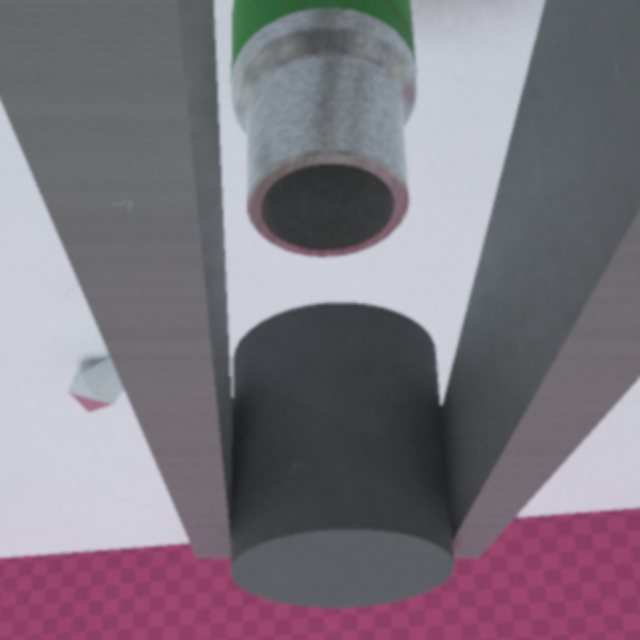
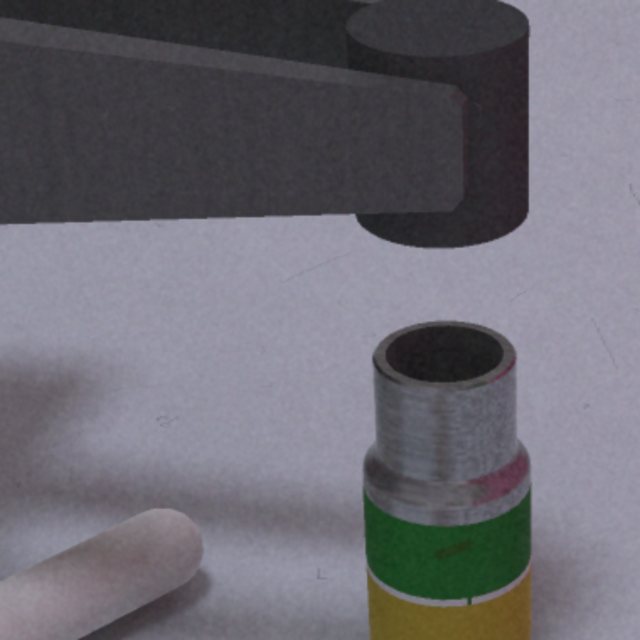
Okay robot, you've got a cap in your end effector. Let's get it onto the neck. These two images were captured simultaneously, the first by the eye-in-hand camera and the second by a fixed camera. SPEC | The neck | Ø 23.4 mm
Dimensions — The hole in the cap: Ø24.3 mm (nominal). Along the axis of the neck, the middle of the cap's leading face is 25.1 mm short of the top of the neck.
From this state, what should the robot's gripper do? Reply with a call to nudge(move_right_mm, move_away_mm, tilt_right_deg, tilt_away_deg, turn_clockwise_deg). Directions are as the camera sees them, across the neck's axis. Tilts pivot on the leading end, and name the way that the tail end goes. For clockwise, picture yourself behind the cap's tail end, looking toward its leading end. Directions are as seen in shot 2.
nudge(-0.1, -0.2, 0, 0, 0)
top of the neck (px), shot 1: [327, 209]
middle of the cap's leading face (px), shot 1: [334, 358]
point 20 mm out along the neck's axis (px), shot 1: [331, 326]
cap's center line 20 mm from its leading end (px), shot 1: [338, 495]
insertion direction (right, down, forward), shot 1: [0.00, -0.90, 0.43]
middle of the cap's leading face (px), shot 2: [441, 211]
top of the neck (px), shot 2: [444, 353]
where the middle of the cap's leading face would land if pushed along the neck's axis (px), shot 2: [444, 352]
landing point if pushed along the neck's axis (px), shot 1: [329, 209]
